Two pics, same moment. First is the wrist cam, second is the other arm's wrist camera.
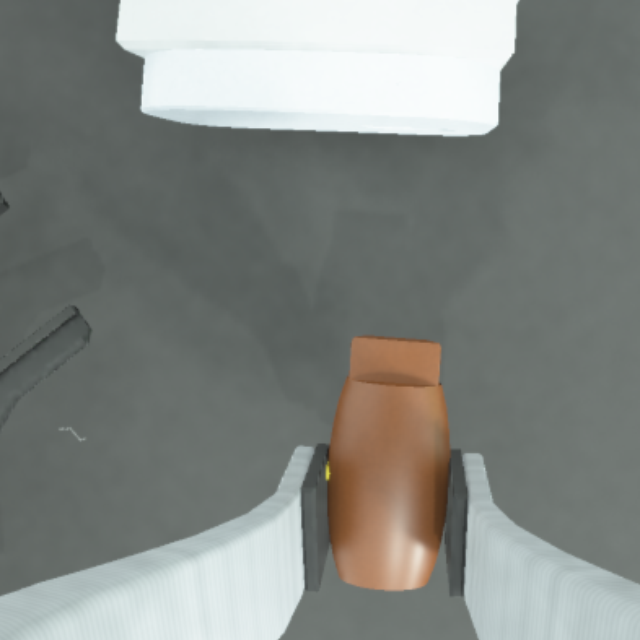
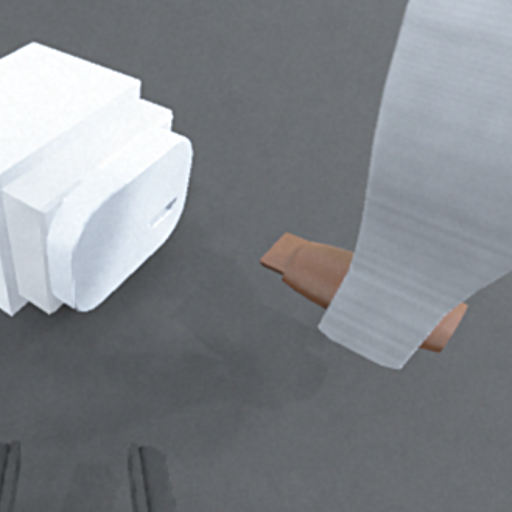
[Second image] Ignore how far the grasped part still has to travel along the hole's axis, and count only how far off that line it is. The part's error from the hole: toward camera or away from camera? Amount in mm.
Toward camera, 4 mm.

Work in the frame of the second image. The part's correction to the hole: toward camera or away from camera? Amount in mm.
Away from camera, 4 mm.

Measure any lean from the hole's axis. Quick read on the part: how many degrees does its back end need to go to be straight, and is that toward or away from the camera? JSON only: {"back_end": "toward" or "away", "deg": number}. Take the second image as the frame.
{"back_end": "away", "deg": 5}

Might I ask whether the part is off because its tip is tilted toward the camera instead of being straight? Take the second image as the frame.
No
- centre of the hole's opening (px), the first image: (408, 128)
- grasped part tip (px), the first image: (396, 339)
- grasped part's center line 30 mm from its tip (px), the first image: (385, 535)
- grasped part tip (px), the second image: (271, 250)
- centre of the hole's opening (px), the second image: (162, 214)
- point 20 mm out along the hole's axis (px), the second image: (230, 247)
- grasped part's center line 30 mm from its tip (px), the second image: (411, 310)
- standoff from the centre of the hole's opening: 30 mm
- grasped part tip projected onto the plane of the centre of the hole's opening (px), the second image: (163, 199)
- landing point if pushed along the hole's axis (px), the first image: (404, 125)
